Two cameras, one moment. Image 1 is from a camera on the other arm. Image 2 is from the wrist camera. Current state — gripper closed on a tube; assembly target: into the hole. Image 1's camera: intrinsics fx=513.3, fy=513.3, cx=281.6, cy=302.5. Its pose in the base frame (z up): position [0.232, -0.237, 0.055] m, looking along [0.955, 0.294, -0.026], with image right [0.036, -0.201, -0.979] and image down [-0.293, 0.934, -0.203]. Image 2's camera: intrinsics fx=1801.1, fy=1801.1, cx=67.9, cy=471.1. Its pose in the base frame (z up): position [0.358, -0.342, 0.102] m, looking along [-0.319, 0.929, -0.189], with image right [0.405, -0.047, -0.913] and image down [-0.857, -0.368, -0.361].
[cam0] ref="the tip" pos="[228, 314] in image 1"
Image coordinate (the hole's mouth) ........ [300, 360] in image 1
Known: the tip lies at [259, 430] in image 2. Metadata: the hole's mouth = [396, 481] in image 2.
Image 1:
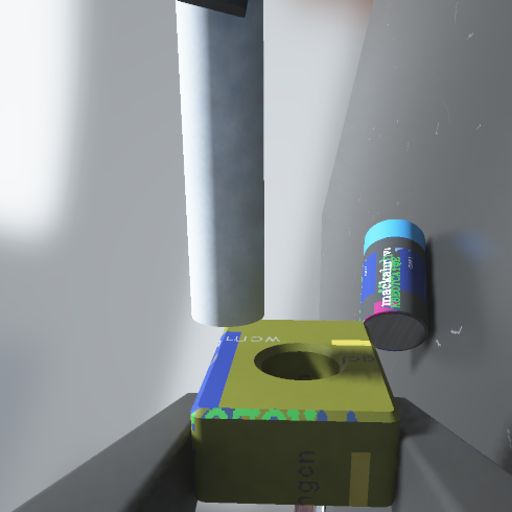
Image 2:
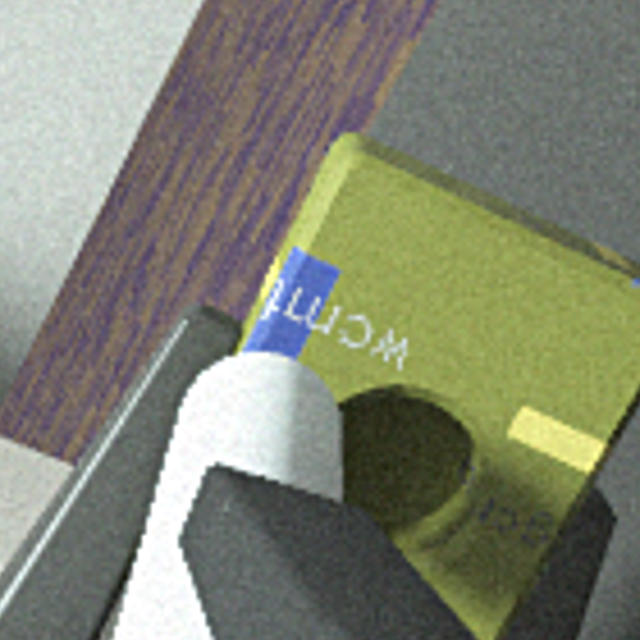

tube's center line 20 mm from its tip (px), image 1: [225, 203]
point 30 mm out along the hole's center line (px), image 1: [303, 193]
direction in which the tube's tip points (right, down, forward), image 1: [-0.01, 0.95, 0.32]
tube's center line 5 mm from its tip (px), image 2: [257, 449]
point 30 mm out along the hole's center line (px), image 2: [414, 608]
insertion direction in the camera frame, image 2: [0.13, -0.29, 0.95]
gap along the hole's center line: 8.3 mm
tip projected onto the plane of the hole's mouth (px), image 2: [262, 404]
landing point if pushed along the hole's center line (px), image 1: [229, 356]

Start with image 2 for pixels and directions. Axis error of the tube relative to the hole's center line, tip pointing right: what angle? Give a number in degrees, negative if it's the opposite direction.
+0.6

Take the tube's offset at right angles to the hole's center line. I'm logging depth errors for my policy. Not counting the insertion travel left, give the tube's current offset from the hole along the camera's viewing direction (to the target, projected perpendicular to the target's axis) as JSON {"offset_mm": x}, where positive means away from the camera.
{"offset_mm": -7.1}

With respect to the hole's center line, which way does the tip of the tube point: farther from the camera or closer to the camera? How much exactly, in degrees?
1.4 degrees closer

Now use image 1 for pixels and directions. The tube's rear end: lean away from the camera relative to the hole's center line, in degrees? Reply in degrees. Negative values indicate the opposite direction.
-1.5
